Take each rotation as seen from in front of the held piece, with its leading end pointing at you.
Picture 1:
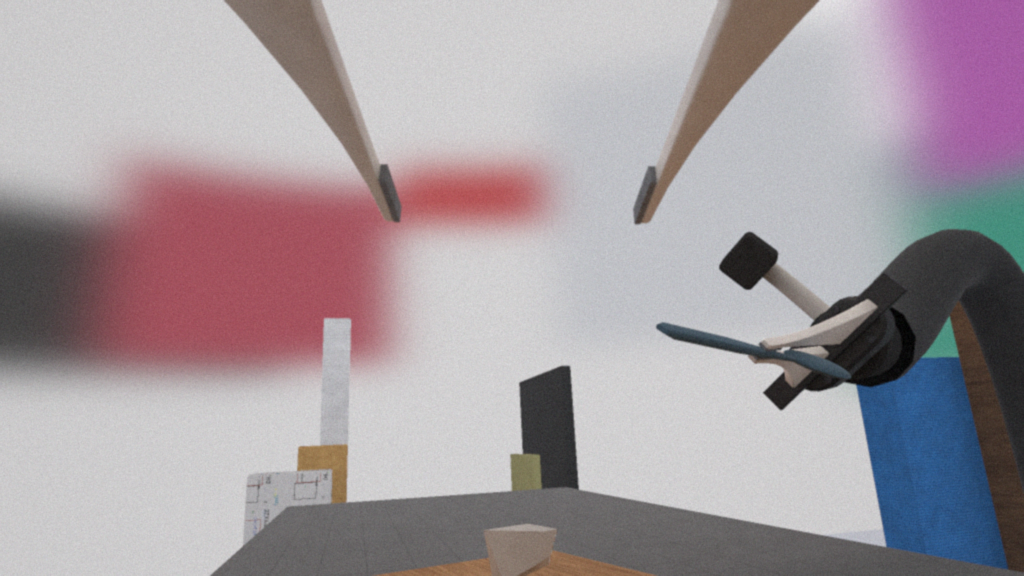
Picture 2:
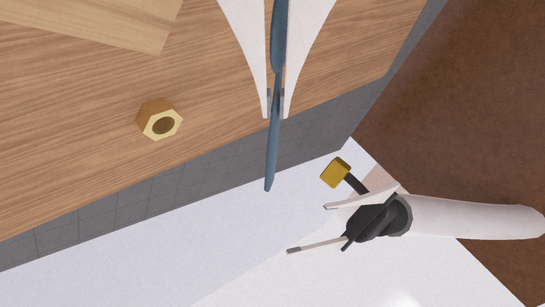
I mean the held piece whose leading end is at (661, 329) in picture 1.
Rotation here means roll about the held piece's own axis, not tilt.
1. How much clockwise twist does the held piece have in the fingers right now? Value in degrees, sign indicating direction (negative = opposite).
-17
